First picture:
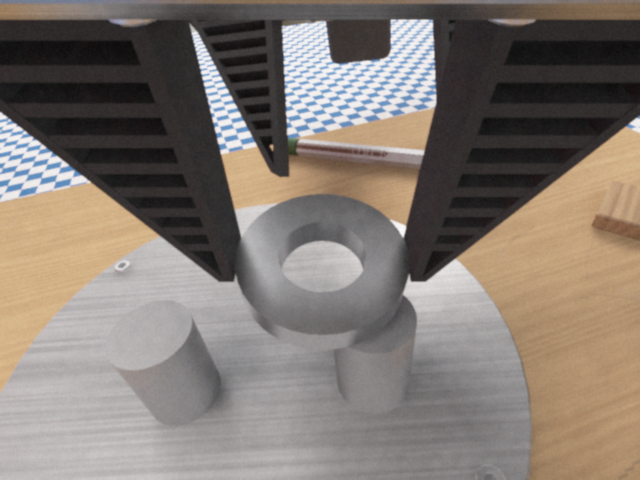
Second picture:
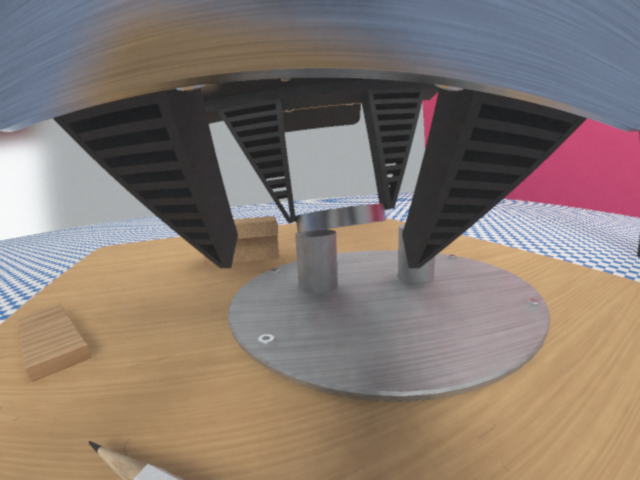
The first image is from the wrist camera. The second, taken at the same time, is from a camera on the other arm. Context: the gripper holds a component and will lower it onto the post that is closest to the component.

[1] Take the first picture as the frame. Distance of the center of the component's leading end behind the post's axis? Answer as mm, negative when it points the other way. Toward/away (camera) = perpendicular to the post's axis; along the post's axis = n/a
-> 11.4

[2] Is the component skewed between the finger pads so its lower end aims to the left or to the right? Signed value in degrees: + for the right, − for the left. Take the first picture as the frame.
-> 0

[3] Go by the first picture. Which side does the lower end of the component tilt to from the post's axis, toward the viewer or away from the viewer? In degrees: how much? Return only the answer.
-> Away, 10 degrees

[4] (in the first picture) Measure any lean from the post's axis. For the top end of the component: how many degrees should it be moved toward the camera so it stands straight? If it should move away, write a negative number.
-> -10°

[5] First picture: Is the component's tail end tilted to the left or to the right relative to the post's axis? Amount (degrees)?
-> Right, 5 degrees

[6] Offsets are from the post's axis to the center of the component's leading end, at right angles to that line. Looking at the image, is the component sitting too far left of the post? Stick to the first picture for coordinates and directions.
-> Yes
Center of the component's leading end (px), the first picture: [322, 273]
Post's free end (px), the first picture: [373, 316]
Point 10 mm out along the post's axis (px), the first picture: [373, 288]
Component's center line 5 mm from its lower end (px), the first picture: [322, 261]
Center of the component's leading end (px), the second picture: [342, 226]
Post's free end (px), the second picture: [315, 232]
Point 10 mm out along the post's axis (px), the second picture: [314, 213]
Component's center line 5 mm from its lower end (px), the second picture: [340, 216]
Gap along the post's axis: 4.2 mm
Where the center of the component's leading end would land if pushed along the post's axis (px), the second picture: [342, 235]
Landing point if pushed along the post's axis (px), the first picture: [323, 284]
